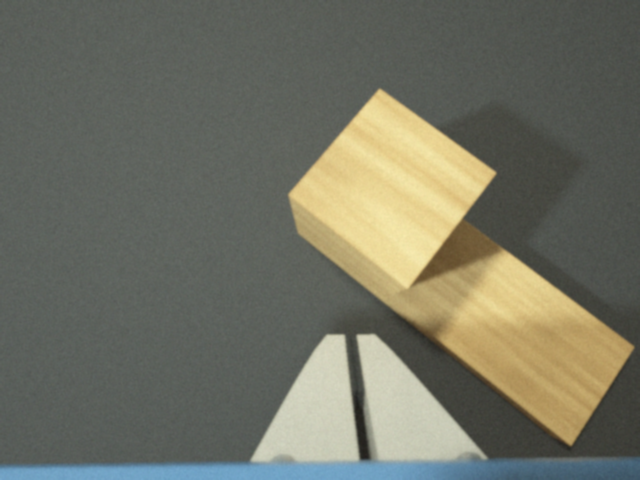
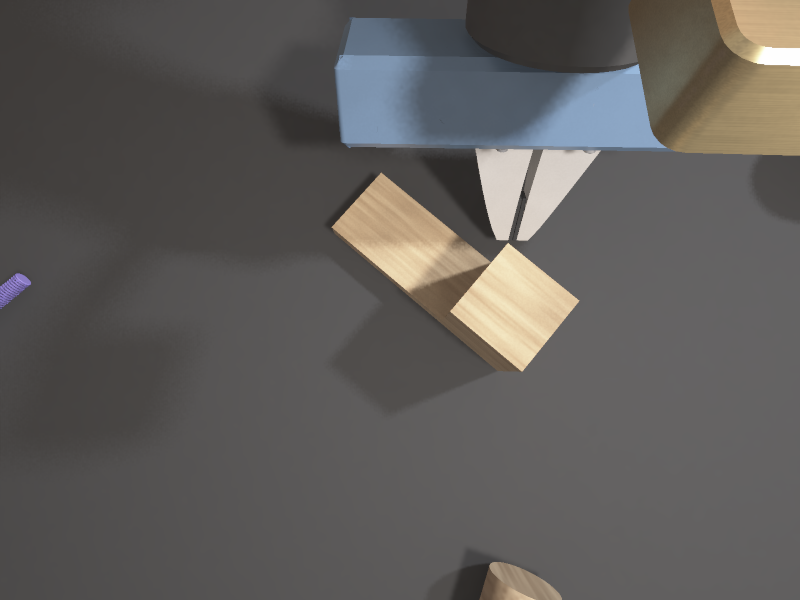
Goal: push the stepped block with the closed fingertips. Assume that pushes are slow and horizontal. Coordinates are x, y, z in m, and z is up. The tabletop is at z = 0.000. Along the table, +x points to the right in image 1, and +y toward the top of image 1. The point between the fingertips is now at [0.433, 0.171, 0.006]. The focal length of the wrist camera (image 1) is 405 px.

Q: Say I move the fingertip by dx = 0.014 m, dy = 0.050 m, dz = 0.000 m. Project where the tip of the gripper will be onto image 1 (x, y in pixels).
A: [386, 197]

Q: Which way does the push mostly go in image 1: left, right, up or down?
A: up

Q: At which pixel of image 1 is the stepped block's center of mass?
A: [419, 245]

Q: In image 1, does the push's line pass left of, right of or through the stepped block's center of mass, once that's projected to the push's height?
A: Left of it

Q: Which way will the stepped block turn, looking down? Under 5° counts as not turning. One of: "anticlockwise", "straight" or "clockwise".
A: clockwise

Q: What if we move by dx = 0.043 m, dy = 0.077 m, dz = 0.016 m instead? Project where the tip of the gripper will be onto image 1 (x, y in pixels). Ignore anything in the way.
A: [481, 105]

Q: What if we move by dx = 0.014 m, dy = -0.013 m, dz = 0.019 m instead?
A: [404, 393]
